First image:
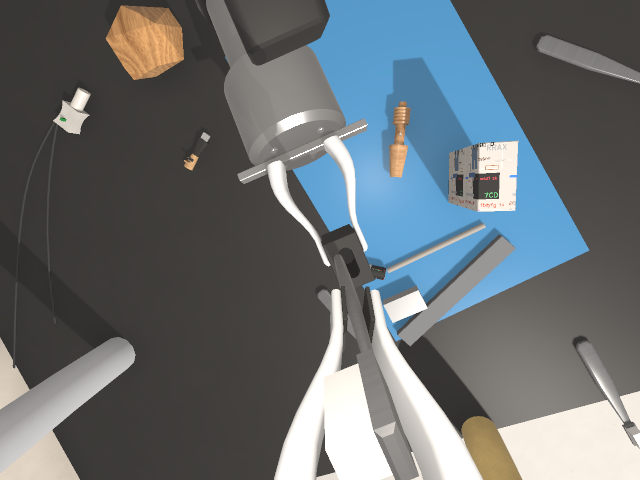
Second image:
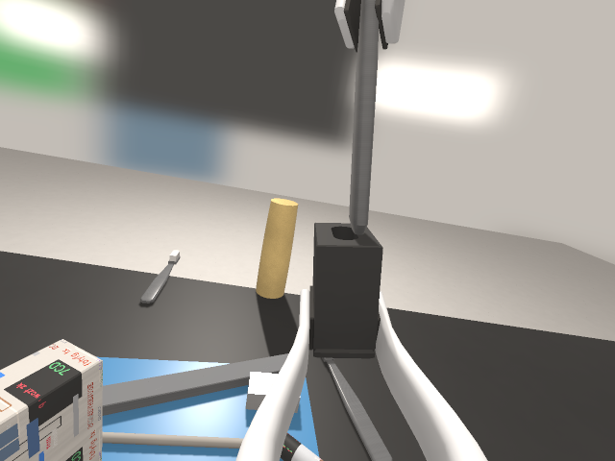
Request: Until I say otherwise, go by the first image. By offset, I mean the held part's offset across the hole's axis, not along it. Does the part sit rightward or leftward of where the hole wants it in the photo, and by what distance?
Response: Leftward, 5 mm
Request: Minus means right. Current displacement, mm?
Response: 5 mm
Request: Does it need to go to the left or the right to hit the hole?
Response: right
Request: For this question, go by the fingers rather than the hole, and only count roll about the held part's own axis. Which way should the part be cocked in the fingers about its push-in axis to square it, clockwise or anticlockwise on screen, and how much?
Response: clockwise, 24.0°
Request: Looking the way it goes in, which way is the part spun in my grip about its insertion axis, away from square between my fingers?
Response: Counterclockwise
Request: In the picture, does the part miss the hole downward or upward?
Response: It misses downward in the picture.
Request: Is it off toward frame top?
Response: No
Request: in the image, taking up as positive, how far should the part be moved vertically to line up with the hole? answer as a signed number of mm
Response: +1 mm
